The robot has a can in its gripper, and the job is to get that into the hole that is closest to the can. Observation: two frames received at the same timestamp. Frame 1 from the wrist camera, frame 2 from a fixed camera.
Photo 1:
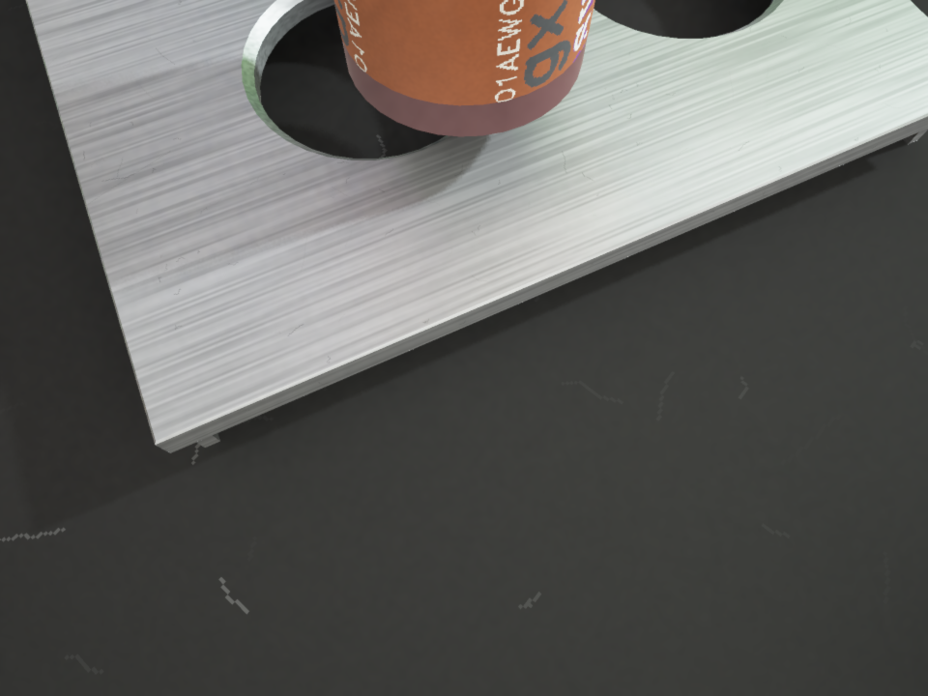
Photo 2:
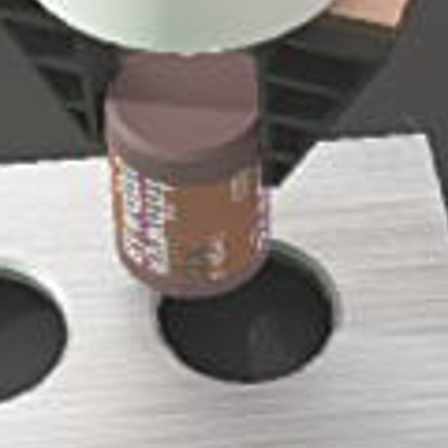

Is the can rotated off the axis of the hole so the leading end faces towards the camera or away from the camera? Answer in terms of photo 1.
Towards
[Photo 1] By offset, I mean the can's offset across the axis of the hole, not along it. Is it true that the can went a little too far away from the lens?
No
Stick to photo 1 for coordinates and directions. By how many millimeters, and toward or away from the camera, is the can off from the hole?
12.1 mm toward the camera.
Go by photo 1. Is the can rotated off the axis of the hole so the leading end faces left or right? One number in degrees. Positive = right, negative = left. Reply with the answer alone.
0
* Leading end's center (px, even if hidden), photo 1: x=464, y=55
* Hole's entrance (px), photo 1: x=370, y=55
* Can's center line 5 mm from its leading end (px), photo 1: x=464, y=32
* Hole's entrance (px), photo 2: x=246, y=307
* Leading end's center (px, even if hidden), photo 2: x=192, y=239
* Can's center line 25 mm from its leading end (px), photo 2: x=190, y=180
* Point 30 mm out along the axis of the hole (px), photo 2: x=247, y=233
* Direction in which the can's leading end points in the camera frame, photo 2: [0.02, 0.75, 0.66]
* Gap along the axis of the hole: 9.9 mm
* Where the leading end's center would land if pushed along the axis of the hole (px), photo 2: x=192, y=263
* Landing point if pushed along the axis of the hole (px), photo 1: x=464, y=94
